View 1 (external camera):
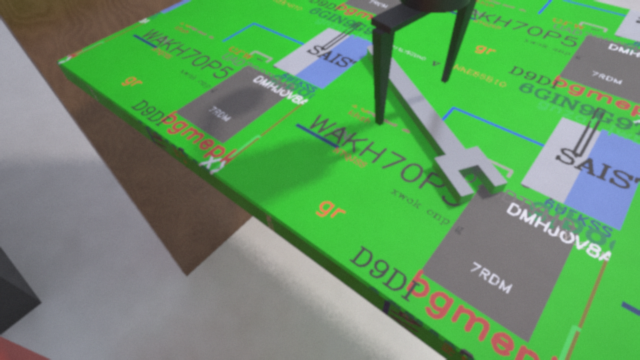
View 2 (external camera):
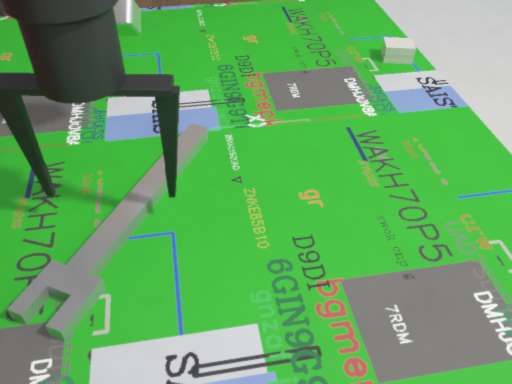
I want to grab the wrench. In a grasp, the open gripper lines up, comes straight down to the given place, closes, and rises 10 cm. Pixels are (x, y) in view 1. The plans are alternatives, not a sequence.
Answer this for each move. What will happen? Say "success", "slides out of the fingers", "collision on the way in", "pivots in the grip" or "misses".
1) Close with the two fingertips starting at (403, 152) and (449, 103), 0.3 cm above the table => pivots in the grip
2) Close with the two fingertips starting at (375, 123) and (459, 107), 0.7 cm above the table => success
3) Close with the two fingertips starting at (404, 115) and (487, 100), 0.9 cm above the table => success
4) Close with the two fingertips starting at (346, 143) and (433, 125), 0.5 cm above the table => collision on the way in
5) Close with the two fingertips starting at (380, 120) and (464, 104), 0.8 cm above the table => success
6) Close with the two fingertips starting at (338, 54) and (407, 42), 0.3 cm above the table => misses
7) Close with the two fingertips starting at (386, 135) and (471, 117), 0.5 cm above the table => success
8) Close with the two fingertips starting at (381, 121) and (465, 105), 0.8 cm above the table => success
